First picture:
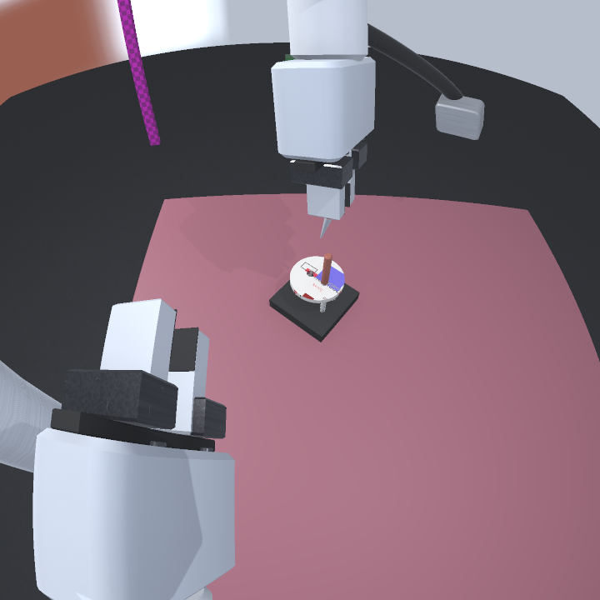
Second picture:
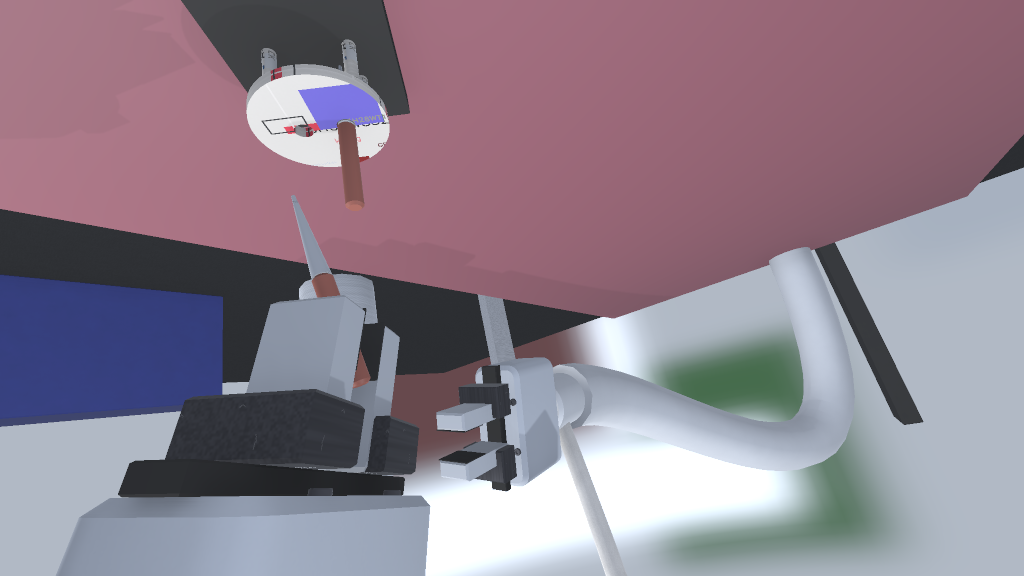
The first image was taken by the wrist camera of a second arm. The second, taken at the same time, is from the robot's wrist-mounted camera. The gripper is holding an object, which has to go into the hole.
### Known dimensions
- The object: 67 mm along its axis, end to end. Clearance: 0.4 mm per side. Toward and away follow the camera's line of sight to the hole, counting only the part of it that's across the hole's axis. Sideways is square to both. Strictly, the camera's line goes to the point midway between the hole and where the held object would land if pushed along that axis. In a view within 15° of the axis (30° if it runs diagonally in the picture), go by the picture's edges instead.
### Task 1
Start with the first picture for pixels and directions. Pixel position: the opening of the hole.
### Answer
(310, 273)

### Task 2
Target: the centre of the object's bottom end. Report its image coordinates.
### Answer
(320, 237)

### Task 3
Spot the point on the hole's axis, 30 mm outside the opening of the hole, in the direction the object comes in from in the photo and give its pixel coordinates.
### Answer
(312, 251)

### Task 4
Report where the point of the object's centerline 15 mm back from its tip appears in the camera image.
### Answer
(324, 227)

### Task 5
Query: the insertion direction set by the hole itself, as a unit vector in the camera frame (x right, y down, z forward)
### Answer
[-0.03, 0.55, 0.84]

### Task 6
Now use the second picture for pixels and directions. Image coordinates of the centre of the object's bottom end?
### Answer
(293, 196)

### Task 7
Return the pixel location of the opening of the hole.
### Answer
(304, 131)

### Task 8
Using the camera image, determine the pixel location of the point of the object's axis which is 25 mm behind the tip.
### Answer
(316, 262)

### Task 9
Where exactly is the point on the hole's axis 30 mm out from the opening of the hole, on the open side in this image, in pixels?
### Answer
(308, 198)

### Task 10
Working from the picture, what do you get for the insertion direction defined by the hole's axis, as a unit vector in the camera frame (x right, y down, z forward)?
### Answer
[-0.21, -0.93, 0.30]

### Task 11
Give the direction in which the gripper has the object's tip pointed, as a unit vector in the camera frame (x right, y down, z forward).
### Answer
[-0.41, -0.89, 0.20]

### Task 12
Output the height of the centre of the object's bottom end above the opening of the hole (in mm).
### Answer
36.4

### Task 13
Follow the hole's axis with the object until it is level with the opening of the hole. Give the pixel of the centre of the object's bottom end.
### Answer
(288, 108)

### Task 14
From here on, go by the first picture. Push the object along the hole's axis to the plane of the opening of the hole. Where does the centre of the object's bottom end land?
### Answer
(317, 265)

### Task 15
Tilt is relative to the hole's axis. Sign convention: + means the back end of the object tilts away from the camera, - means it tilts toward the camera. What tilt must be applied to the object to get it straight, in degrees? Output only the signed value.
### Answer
+10

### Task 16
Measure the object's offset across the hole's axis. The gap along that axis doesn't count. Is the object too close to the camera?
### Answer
No.

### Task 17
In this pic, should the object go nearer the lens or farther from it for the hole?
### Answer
Nearer

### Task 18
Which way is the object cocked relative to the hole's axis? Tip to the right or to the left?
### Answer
Left

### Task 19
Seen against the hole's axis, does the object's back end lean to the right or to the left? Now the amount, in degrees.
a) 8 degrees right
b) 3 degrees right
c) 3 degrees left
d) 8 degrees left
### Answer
a

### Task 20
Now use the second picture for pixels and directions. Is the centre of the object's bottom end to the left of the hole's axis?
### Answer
Yes

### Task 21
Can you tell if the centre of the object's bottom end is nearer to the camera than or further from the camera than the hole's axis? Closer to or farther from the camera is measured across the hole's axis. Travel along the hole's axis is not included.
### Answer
Nearer

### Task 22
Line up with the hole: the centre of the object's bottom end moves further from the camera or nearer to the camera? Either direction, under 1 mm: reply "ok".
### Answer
Further
